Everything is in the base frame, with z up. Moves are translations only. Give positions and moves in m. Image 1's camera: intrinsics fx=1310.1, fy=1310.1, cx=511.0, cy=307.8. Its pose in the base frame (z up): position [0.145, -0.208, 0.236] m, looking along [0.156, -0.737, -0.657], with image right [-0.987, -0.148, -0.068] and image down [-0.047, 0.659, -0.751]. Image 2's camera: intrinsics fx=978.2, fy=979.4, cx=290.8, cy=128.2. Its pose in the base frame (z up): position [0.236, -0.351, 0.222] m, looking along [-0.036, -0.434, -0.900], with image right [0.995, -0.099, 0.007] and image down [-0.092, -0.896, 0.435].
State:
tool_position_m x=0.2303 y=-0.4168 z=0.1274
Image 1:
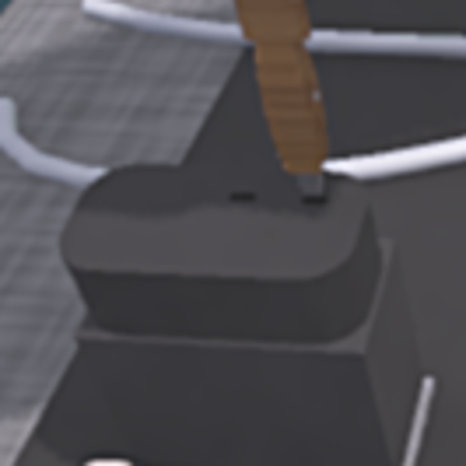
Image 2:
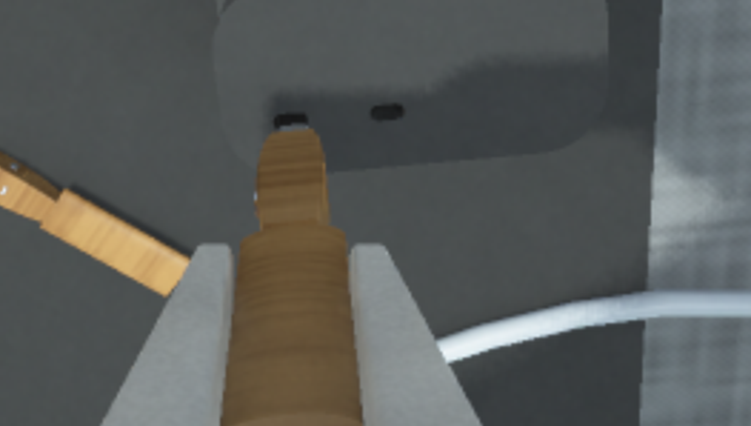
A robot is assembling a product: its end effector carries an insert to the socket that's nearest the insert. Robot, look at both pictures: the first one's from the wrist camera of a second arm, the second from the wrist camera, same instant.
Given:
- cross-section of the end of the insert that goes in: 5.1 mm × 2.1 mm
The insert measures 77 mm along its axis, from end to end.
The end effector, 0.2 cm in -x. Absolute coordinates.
x=0.2283 y=-0.4168 z=0.1274
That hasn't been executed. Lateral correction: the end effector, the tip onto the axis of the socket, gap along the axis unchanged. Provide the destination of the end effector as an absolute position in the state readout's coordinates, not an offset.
x=0.2300 y=-0.4156 z=0.1273
